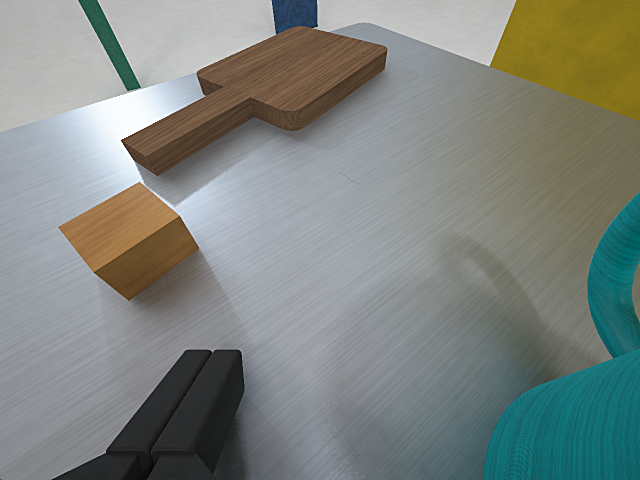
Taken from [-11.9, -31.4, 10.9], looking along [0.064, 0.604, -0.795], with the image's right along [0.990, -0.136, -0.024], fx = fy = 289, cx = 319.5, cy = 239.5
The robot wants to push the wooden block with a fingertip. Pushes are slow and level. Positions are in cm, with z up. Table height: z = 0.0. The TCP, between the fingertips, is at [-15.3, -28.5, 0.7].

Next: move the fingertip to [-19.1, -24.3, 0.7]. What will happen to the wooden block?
It slides, and turns clockwise by about 25° (seen from above).
